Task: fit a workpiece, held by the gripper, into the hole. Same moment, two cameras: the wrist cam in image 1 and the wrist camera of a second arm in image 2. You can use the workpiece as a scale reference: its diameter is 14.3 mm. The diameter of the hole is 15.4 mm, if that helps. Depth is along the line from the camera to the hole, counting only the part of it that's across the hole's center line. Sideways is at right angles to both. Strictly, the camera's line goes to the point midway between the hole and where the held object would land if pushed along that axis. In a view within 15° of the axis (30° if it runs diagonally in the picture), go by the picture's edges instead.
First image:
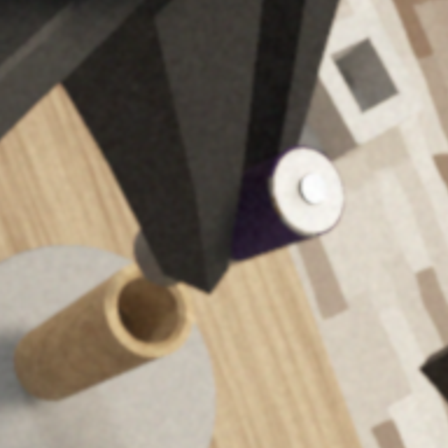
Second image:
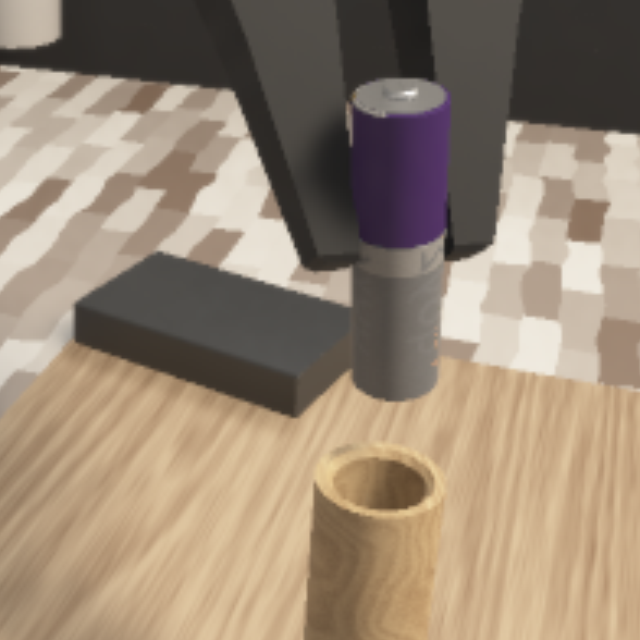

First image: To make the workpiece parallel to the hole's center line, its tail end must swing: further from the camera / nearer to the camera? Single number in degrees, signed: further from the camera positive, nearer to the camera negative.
4
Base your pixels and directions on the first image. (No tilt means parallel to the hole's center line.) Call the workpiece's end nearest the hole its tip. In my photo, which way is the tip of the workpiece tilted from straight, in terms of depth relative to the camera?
Away from the camera
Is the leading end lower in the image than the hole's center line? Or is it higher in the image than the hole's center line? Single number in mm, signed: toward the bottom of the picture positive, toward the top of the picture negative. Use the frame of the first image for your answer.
-8.7
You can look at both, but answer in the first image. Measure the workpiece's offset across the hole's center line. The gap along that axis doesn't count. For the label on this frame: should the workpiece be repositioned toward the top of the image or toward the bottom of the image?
Bottom
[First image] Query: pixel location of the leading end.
(163, 252)
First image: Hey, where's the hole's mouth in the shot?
(150, 308)
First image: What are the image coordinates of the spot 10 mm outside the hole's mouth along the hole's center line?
(172, 297)
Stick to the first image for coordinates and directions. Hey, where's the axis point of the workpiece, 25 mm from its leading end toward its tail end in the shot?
(226, 225)
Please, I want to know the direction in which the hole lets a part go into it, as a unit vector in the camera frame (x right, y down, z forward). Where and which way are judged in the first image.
[-0.52, 0.21, 0.83]
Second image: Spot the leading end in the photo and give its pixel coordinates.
(394, 377)
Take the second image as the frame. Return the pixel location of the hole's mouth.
(380, 478)
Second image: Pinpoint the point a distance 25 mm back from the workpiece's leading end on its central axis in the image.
(397, 245)
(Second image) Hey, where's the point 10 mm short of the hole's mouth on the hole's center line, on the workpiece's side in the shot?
(385, 426)
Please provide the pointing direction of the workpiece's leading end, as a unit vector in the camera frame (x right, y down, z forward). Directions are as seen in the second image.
[0.06, 0.85, 0.53]
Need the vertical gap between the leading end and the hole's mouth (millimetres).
14.1
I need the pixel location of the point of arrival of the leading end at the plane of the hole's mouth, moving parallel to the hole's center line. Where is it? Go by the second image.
(387, 449)
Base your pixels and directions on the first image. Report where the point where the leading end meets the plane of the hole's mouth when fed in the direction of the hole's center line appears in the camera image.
(134, 271)
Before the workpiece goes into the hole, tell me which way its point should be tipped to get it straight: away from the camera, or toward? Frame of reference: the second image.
Toward
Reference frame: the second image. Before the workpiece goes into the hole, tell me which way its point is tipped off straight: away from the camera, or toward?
Away
